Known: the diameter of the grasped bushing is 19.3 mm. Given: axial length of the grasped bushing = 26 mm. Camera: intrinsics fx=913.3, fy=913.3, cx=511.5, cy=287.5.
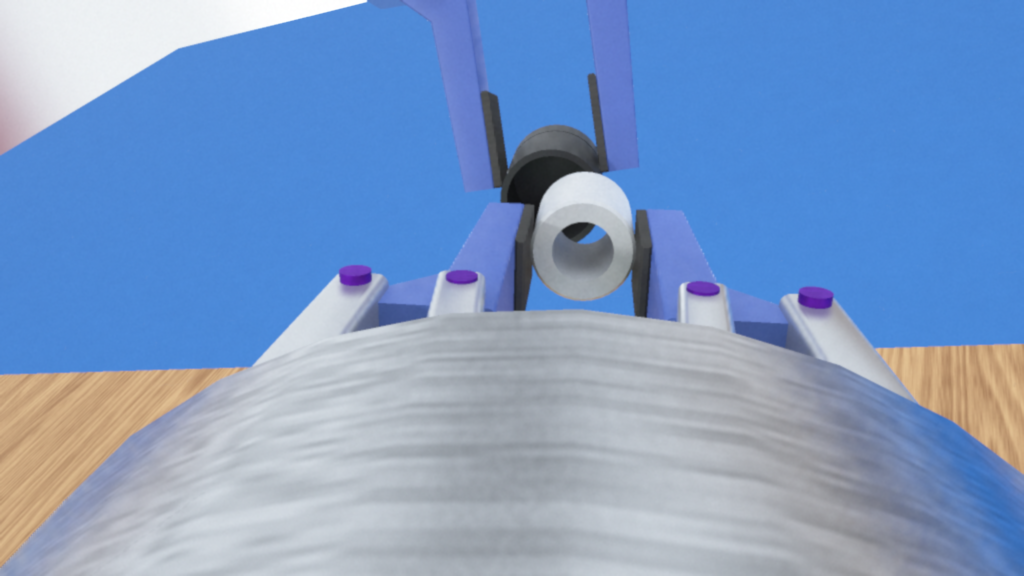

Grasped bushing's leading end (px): (584, 217)
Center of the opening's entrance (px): (551, 200)
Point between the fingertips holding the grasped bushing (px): (583, 243)
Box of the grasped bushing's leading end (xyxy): [538, 172, 631, 261]
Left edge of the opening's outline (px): (507, 195)
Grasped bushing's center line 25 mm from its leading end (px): (582, 250)
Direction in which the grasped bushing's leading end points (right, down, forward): [0.09, -0.31, 0.95]
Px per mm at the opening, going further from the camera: 4.4
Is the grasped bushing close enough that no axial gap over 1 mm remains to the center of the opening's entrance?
No
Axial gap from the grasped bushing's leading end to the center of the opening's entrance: 10.9 mm
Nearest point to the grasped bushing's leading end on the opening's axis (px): (548, 213)
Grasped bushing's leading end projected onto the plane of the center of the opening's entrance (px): (585, 203)
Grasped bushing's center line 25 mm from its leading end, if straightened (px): (582, 256)
